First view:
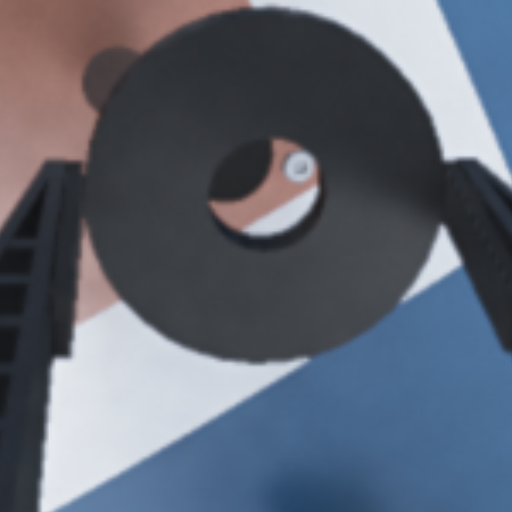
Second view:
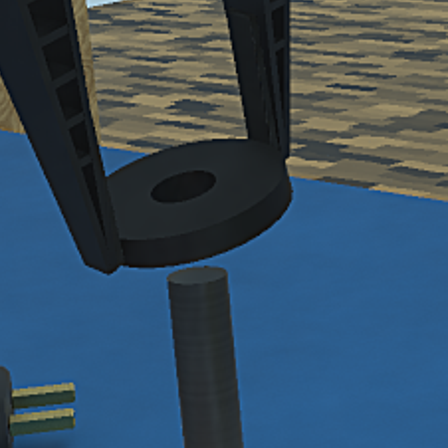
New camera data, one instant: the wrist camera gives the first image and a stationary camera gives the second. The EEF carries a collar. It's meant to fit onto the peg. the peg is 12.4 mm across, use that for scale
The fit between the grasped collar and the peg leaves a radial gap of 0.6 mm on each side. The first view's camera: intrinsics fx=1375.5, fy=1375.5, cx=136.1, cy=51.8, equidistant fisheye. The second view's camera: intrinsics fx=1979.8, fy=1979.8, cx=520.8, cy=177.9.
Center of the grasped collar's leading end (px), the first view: [261, 180]
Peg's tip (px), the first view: [228, 156]
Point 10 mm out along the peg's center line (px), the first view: [254, 173]
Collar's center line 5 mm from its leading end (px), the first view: [265, 191]
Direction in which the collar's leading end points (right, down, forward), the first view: [0.00, -0.18, 0.98]
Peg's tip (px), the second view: [197, 274]
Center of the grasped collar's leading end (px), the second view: [191, 215]
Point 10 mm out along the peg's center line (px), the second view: [192, 228]
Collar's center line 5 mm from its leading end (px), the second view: [185, 193]
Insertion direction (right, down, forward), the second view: [0.05, 0.97, 0.25]
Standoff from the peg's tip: 12.8 mm
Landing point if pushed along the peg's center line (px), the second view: [197, 275]
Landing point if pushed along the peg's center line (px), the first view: [228, 158]
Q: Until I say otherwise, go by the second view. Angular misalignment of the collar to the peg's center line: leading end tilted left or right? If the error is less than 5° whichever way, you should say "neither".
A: Right
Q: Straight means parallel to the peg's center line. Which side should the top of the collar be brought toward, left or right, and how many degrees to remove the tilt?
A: Right, 9°
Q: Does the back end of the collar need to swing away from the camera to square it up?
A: Yes
